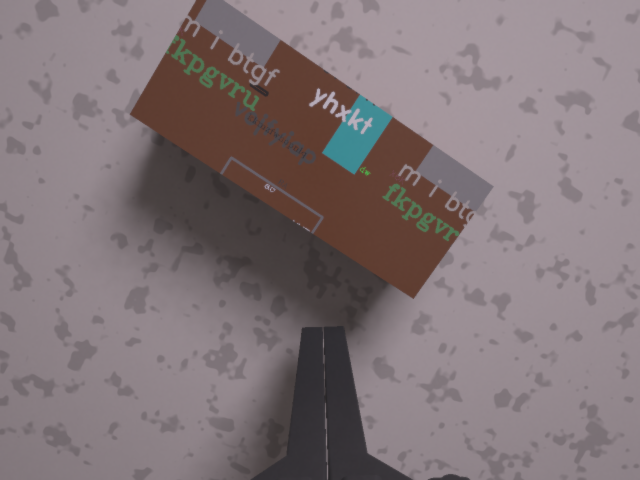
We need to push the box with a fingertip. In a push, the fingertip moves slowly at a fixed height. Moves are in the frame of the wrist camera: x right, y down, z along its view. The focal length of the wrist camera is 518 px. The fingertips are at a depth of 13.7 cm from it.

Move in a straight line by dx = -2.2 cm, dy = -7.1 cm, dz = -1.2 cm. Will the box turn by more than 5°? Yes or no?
Yes
